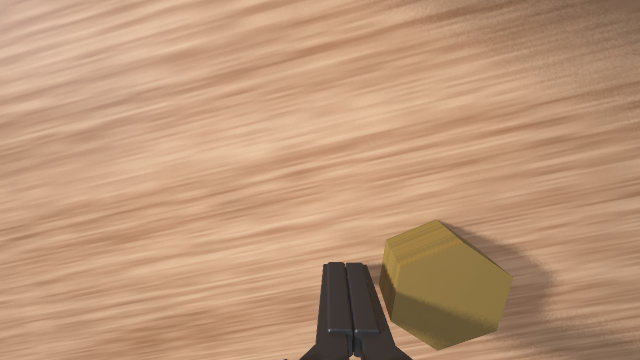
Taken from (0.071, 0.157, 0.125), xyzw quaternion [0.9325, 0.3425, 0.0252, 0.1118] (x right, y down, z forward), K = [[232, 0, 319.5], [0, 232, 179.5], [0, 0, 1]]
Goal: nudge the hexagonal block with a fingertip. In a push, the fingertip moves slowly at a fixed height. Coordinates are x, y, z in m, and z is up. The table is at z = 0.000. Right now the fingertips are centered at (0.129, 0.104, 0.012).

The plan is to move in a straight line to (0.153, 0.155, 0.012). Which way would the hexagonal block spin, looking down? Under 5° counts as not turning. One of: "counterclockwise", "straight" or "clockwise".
clockwise

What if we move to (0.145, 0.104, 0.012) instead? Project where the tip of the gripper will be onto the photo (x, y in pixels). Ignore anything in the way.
(366, 288)

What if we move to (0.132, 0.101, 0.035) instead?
(349, 308)

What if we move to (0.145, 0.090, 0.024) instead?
(351, 321)
